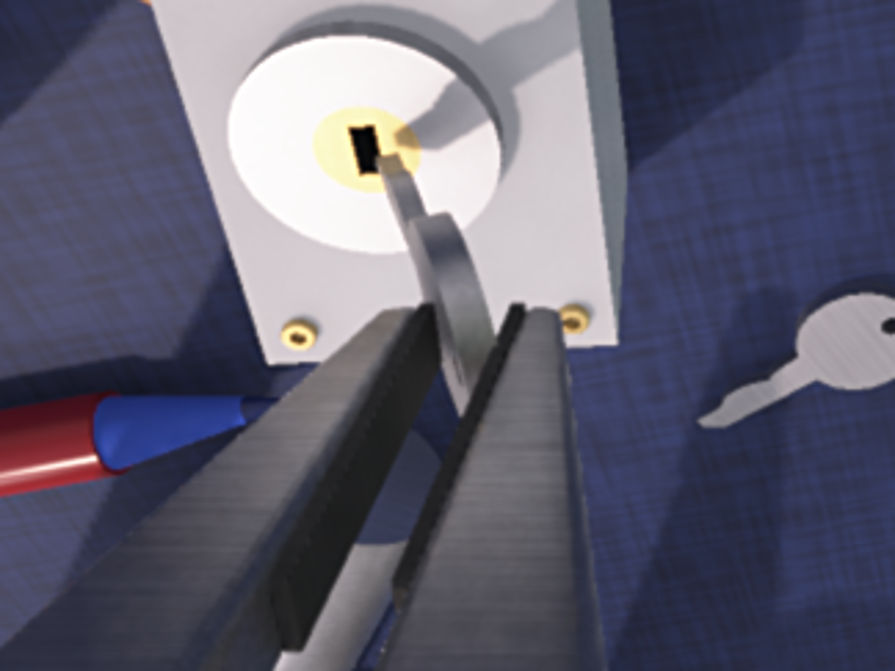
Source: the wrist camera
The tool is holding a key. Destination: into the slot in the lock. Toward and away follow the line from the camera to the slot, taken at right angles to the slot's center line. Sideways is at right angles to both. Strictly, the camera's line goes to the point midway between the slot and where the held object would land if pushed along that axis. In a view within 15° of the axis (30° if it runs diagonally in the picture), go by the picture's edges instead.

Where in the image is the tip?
(388, 161)
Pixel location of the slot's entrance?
(366, 150)
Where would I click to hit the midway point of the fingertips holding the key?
(477, 331)
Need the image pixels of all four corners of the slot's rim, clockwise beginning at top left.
(346, 125), (375, 124), (386, 174), (358, 175)
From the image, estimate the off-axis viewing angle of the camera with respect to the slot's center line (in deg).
36.1
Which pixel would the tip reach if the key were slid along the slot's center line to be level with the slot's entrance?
(391, 150)
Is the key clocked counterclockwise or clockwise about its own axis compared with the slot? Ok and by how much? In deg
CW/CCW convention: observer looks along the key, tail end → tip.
0.0°
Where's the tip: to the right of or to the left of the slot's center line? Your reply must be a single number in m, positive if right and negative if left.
+0.0027
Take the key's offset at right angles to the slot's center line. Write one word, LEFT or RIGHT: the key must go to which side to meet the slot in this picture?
LEFT
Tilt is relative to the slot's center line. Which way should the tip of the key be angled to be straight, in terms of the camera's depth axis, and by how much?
Toward the camera, 11.4°
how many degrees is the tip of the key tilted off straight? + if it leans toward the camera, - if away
-11.4°
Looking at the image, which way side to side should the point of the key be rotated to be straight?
Right
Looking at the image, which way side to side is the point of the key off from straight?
Left
